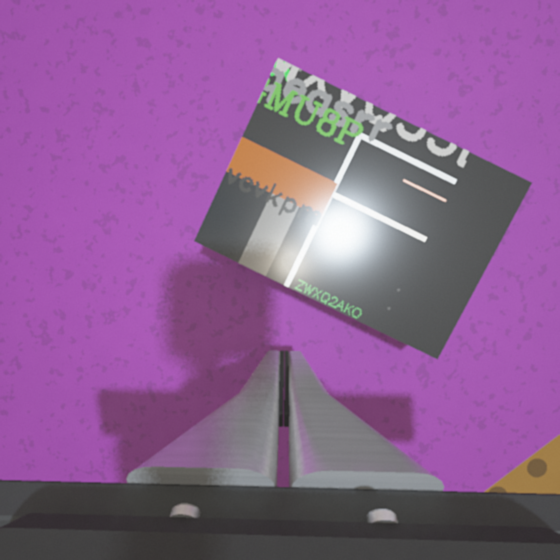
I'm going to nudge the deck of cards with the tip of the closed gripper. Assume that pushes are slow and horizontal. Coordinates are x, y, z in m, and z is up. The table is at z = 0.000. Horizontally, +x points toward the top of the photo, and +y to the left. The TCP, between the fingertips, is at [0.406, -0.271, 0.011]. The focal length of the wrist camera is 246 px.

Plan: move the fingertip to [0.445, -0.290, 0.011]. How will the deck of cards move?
It slides along with almost no turn.

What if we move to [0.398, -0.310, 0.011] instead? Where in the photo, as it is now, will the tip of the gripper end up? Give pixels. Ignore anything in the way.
[387, 377]

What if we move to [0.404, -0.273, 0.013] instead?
[289, 362]
